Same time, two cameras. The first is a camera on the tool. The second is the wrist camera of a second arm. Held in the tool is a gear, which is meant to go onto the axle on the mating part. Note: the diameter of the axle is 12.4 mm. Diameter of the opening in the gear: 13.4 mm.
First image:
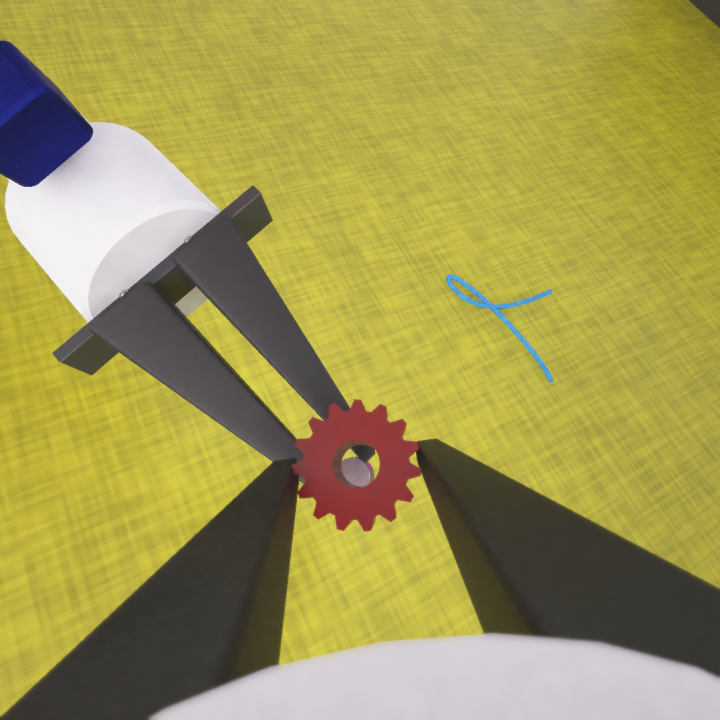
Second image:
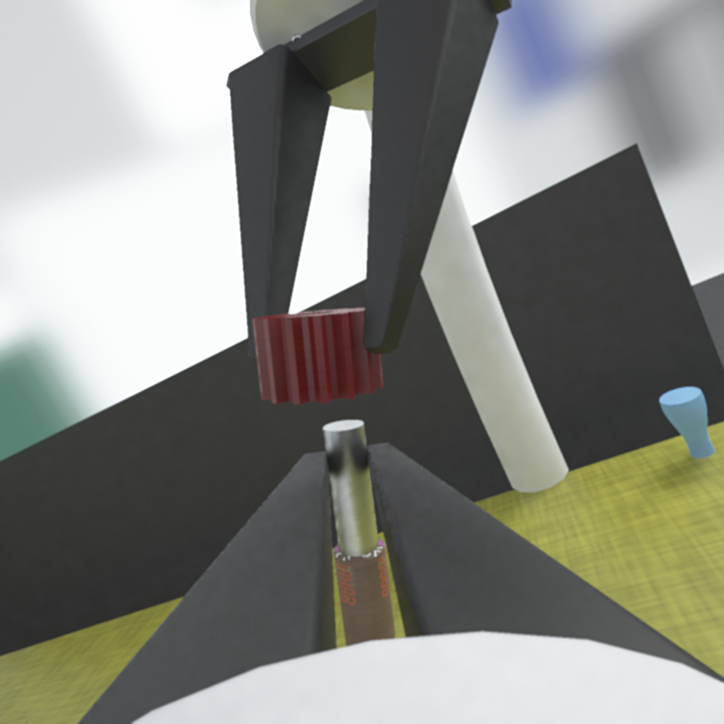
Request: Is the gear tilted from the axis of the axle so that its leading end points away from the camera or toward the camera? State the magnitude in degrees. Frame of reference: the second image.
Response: Away, 2 degrees

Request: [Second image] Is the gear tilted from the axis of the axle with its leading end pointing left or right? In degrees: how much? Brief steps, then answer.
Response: Leading end at (322, 389)
20 mm back along its center line: (316, 323)
If it were straight, that would be at (313, 323)
The difference has a component of 2.5 px right
At about 3.39 px/mm, that's 2.5 / 3.39 = 0.7 mm
Its rear end leans asin(0.7 / 20) = 2° that way, so its leading end points left
=> Left, 2 degrees

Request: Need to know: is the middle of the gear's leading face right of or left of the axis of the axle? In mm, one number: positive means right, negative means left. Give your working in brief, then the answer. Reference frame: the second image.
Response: Leading end at (322, 389), axle at (343, 425)
Gap along the axis ≈ 11.7 mm
Pushed straight on, it lands at (327, 427)
Its miss has a component of 16.2 px left
Scale that way ≈ 3.3 px/mm
Offset = 16.2 / 3.3 = 4.9 mm
=> -4.9

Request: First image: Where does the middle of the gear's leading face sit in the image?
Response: (361, 465)

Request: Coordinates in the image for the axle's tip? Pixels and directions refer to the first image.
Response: (351, 475)

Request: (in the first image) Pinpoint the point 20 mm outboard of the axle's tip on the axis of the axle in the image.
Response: (349, 475)

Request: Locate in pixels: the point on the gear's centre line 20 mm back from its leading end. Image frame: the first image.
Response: (356, 464)

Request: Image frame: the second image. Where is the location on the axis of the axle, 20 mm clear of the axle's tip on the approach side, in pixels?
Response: (335, 360)

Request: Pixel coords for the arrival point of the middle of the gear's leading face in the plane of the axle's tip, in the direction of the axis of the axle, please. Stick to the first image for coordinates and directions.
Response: (362, 466)
